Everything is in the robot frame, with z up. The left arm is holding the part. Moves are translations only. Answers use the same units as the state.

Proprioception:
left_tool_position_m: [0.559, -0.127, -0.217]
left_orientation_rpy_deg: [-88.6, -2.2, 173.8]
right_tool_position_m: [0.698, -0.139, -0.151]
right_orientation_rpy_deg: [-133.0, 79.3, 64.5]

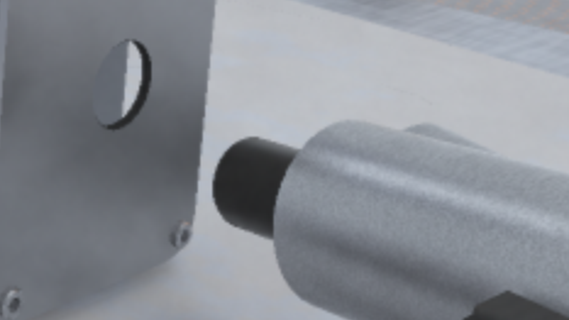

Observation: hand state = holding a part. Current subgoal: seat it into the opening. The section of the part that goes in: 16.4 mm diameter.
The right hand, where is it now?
[0.698, -0.139, -0.151]
